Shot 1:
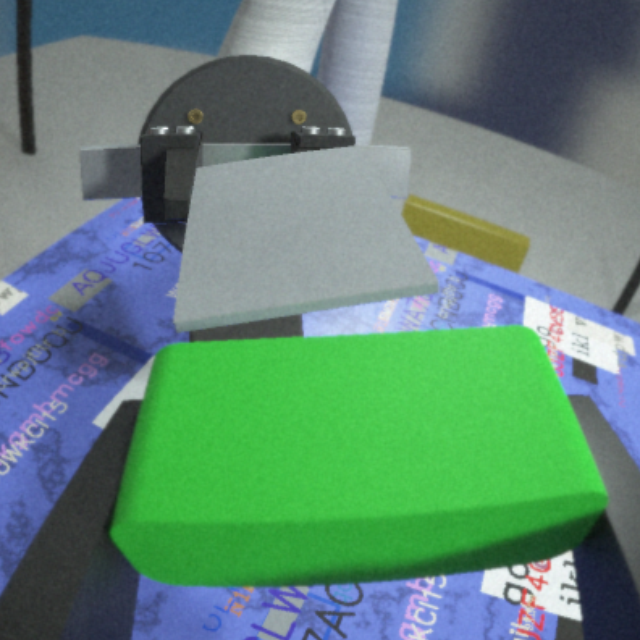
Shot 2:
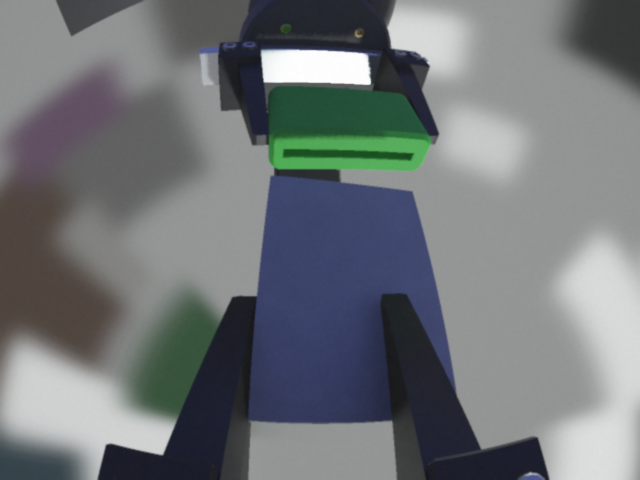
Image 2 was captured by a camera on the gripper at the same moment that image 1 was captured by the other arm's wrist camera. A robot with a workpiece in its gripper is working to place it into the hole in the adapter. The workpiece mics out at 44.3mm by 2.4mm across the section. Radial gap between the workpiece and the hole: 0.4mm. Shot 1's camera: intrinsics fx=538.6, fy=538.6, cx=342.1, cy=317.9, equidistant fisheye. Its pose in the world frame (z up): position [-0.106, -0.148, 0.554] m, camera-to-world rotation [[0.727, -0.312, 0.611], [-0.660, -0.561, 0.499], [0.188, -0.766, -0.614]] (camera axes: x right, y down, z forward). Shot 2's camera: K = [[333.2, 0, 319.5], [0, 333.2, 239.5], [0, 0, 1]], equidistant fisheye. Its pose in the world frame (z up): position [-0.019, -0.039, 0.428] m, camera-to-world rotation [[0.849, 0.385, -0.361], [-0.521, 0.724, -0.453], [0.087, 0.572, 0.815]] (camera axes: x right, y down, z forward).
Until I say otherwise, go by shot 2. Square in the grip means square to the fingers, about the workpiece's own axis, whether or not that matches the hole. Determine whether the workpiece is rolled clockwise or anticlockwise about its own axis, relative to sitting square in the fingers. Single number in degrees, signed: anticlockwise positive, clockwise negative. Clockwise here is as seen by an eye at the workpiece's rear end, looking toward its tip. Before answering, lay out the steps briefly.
Across its tip, its midline runs from (270,177) to (411,193)
Square in the fingers, that would run from (270,186) to (414,185)
So it's rolled about 9° clockwise
Answer: -9
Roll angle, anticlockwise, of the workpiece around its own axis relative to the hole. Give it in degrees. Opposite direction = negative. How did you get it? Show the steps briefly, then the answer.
Across its tip, its midline runs from (270,177) to (411,193)
Matched to the hole, that would run from (270,179) to (411,191)
So it's rolled about 2° clockwise
Answer: -2
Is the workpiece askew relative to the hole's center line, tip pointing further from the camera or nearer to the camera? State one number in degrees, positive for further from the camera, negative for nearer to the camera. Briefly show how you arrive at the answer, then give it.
If it were straight, the workpiece would be seen about 47° from end-on
It's seen about 43° from end-on
Its rear end leans 47 - 43 = 4° nearer to the camera, so its tip points further from the camera
Answer: 4
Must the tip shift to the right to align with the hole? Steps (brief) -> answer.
Tip at (343,185), hole at (351,154)
Gap along the axis ≈ 13.6 mm
Pushed straight in, it lands at (336,156)
Its miss has a component of 15.0 px to the left
Scale that way ≈ 3.01 px/mm
Offset = 15.0 / 3.01 = 5.0 mm
Answer: Yes
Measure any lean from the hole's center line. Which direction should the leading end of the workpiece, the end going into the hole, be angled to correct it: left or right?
left
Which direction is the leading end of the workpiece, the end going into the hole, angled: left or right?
right
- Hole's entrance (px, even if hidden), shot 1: (343,370)
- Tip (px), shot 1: (308,307)
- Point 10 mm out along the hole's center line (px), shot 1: (340,325)
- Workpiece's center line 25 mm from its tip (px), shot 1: (293,233)
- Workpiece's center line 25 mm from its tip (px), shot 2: (349,252)
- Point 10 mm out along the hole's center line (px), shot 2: (357,174)
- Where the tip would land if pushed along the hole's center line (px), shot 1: (308,367)
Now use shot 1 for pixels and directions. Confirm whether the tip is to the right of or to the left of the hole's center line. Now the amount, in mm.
5.0 mm left
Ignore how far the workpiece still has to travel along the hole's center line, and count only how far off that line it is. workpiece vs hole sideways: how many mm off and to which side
5.0 mm, left
